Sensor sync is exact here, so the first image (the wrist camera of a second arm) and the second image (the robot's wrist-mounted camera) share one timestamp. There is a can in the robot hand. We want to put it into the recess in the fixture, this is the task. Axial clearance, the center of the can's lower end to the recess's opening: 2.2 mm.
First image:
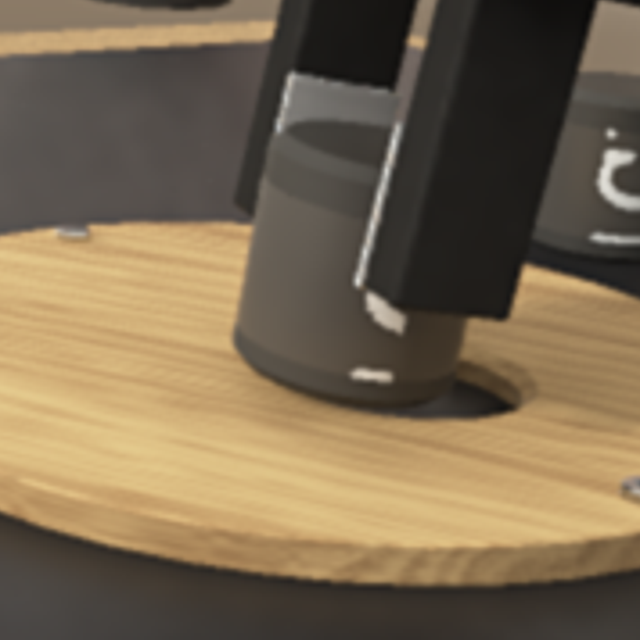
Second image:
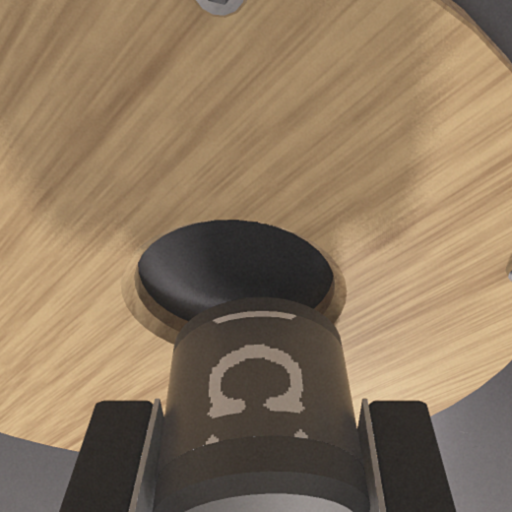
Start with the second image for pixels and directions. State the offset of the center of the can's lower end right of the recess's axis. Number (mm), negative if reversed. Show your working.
Leading end at (258, 345), recess at (235, 299)
Gap along the axis ≈ 2.2 mm
Pushed straight in, it lands at (258, 335)
Its miss has a component of 25.1 px right
Scale that way ≈ 5.13 px/mm
Offset = 25.1 / 5.13 = 4.9 mm
Answer: 4.9

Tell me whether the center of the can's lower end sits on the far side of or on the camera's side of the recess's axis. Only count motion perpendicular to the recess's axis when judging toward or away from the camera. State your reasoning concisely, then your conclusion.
The second image: leading end at (258, 345), recess at (235, 299)
The first image: leading end at (339, 370), recess at (400, 371)
Let g be the gap along the axis, d the offset away from the second image's camera, and s the offset to the right in the second image
s ≈ 4.9 mm
In the second image it looks 8.9 mm out along the axis: 0.8 g + 0.6 d - 0.02 s = 8.9
In the first image it looks -8.8 mm across the axis (right is positive): -0.9 d + 0.43 s = -8.8
Solving: g = 2.2 mm, d = 12.1 mm
Answer: far side

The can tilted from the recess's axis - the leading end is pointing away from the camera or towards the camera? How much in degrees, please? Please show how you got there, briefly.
Leading end at (258, 345)
20 mm back along its center line: (260, 442)
If it were straight, that would be at (255, 446)
The difference has a component of 4.0 px towards the camera
At about 2.32 px/mm, that's 4.0 / 2.32 = 1.7 mm
Its back end leans asin(1.7 / 20) = 5° that way, so its leading end points away from the camera
Answer: 5 degrees away

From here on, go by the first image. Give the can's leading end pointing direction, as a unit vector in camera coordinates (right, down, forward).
[-0.17, 0.93, 0.33]

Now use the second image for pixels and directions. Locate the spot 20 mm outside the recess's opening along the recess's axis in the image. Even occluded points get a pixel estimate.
(227, 401)

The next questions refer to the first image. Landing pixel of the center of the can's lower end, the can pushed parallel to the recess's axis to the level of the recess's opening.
(338, 385)
